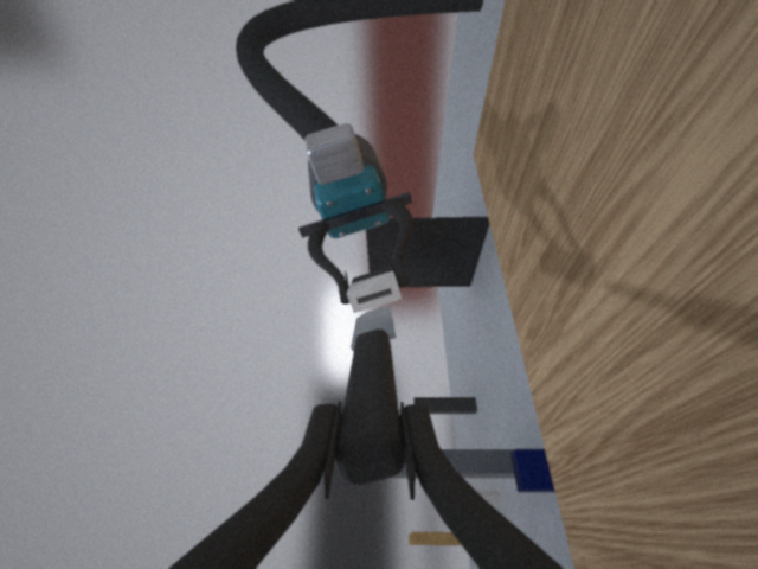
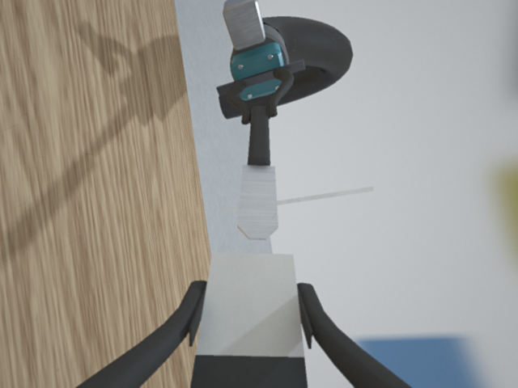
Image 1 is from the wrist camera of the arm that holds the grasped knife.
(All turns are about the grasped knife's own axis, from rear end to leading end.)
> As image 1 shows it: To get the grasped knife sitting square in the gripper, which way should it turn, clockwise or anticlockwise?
clockwise
